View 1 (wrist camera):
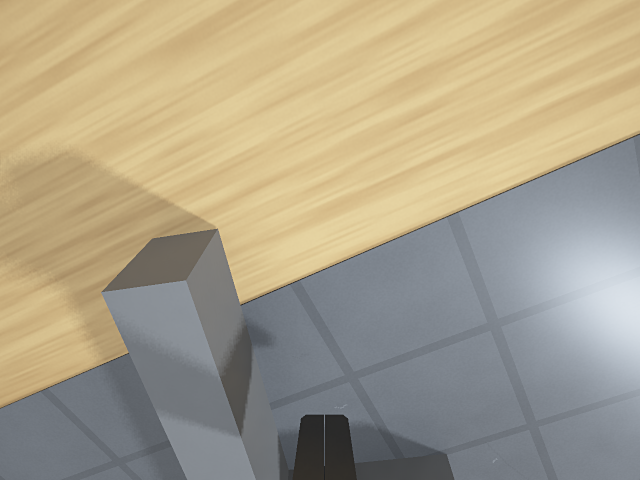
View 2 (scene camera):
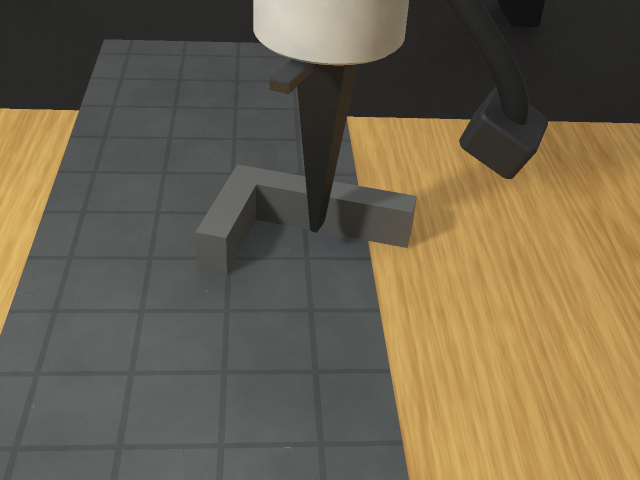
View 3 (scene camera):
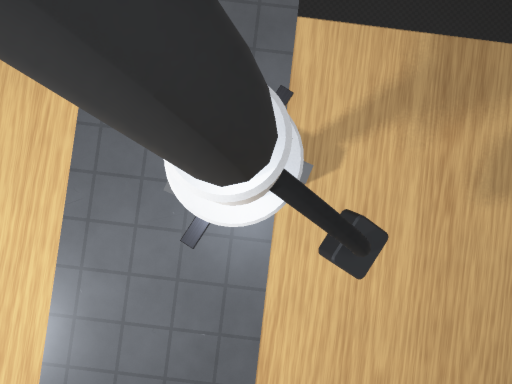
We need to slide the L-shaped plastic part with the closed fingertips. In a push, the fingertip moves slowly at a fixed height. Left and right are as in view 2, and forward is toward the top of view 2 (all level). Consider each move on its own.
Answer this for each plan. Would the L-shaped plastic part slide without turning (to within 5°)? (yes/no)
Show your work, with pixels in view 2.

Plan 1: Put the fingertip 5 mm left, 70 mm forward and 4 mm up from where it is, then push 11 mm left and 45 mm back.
Center of mass: (290, 212)
Path: (310, 163) to (293, 198)
Looking along the push, its line passes 1 mm left of the center of mass.
That leaves almost no lever to turn it.
Answer: yes

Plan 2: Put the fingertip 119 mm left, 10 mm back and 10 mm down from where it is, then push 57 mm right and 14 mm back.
Center of mass: (290, 212)
Path: (128, 241) to (216, 259)
Looking along the push, its line passes 56 mm right of the center of mass.
Pushing on the right turns it counterclockwise.
Answer: no

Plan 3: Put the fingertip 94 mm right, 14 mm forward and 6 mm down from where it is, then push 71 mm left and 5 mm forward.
Center of mass: (290, 212)
Path: (460, 228) to (353, 219)
Looking along the push, its line passes 1 mm left of the center of mass.
That leaves almost no lever to turn it.
Answer: yes

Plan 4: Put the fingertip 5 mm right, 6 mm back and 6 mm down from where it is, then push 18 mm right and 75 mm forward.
Center of mass: (290, 212)
Path: (325, 240) to (350, 177)
Looking along the push, its line passes 29 mm right of the center of mass.
Pushing on the right turns it counterclockwise.
Answer: no

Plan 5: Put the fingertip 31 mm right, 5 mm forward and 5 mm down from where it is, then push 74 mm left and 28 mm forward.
Center of mass: (290, 212)
Path: (365, 231) to (252, 201)
The line of the push goes through the center of mass.
That leaves almost no lever to turn it.
Answer: yes
